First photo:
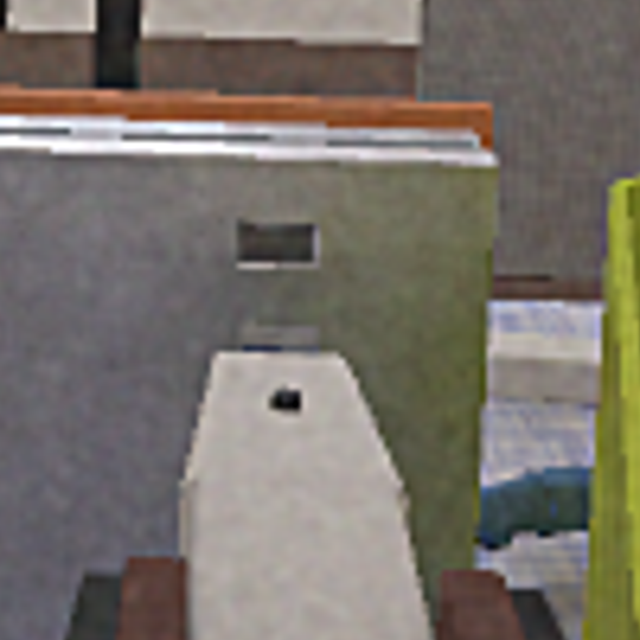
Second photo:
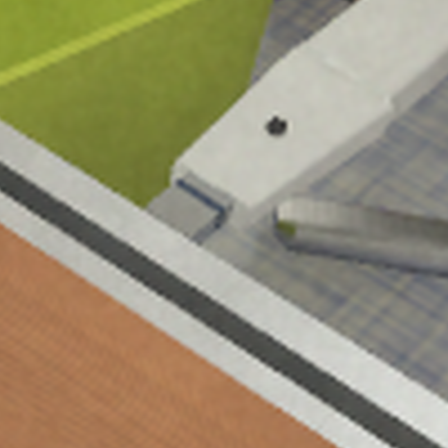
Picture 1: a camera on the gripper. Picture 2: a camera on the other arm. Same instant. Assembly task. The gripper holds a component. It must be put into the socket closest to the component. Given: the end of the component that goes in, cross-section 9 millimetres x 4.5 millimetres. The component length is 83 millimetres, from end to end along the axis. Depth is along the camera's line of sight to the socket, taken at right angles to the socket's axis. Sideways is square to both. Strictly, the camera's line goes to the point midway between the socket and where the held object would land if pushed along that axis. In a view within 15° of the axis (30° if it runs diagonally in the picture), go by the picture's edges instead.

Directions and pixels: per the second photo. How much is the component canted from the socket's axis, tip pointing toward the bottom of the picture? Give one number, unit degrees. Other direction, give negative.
-2

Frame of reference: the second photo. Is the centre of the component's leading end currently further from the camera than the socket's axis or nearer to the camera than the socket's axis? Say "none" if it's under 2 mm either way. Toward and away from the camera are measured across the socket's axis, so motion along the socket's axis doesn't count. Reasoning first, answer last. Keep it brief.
The second photo: tip at (163, 232), socket at (107, 249)
The first photo: tip at (276, 343), socket at (277, 246)
Let g be the gap along the axis, d the offset away from the second photo's camera, and s the offset downward in the second photo
s ≈ 3.9 mm
In the second photo it looks 8.2 mm out along the axis: 0.79 g - 0.61 d + 0.01 s = 8.2
In the first photo it looks 10.9 mm out along the axis: 0.29 g + 0.95 d + 0.14 s = 10.9
Solving: g = 15.2 mm, d = 6.3 mm
Answer: Further

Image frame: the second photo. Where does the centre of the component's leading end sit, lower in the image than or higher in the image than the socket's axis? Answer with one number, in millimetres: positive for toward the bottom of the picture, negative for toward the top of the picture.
+3.9
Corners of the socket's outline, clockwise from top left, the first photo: (241, 226), (315, 228), (313, 266), (239, 264)
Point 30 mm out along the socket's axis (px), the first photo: (297, 326)
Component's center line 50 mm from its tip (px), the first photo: (294, 540)
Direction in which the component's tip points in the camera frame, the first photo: [0.00, -0.09, 1.00]
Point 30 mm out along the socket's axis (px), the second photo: (223, 147)
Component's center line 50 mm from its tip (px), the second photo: (347, 83)
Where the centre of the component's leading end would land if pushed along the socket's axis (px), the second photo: (104, 285)
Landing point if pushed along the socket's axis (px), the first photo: (268, 301)
